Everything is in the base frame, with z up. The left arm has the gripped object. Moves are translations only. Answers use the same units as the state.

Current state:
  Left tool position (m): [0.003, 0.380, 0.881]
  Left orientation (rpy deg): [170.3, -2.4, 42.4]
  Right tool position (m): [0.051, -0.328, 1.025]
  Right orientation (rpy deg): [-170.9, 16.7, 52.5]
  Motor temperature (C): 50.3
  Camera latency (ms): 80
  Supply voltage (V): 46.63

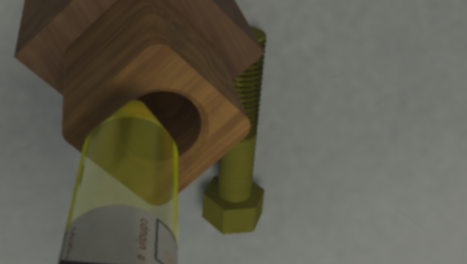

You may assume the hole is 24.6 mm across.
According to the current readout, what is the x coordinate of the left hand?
0.003 m
